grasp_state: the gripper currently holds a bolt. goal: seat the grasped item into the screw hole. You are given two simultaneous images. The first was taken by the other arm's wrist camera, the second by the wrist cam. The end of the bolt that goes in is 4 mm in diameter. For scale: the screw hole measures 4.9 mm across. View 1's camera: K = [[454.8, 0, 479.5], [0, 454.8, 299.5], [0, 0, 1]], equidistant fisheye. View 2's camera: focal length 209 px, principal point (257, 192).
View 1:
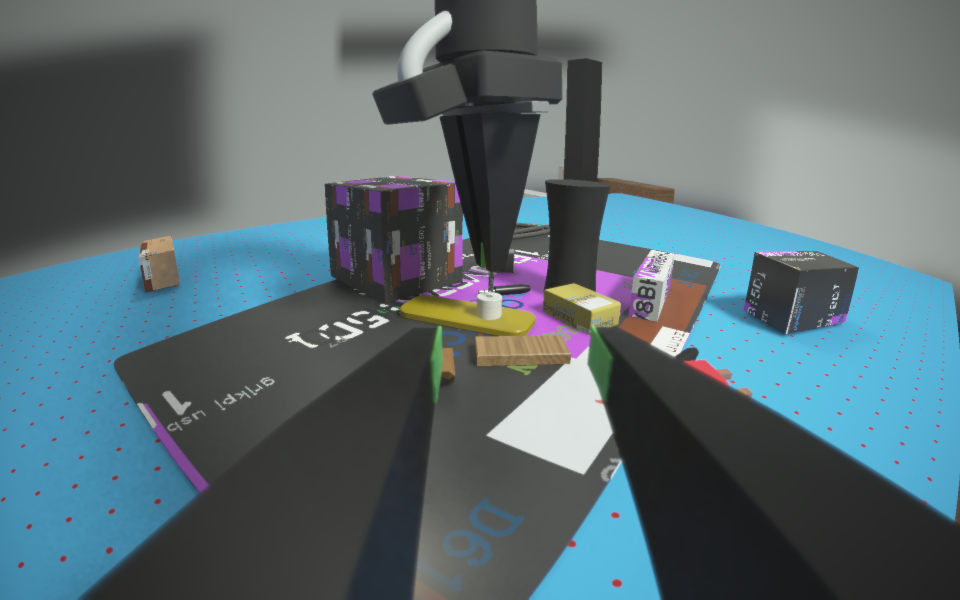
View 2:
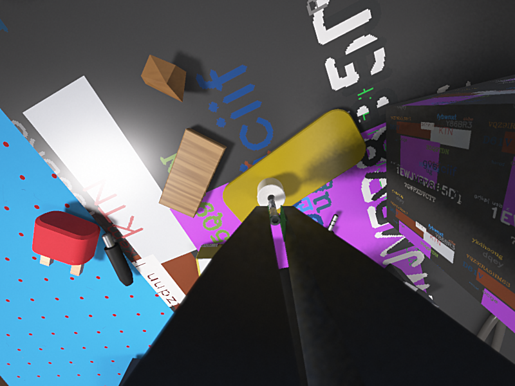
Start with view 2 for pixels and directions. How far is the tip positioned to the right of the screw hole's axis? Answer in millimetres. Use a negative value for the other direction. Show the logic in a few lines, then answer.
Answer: Tip at (271, 202), screw hole at (271, 198)
Gap along the axis ≈ 3.3 mm
Pushed straight in, it lands at (271, 199)
Its miss has a component of 0.4 px to the left
Scale that way ≈ 1.62 px/mm
Offset = 0.4 / 1.62 = 0.2 mm
Answer: -0.2
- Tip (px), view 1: (490, 291)
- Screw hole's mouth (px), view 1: (489, 296)
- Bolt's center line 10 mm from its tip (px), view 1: (491, 277)
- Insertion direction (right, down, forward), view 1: [-0.02, 0.94, 0.35]
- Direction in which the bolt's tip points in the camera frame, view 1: [-0.01, 0.94, 0.34]
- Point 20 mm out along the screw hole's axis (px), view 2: (273, 213)
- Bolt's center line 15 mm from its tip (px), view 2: (273, 213)
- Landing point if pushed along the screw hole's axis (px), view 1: (490, 295)
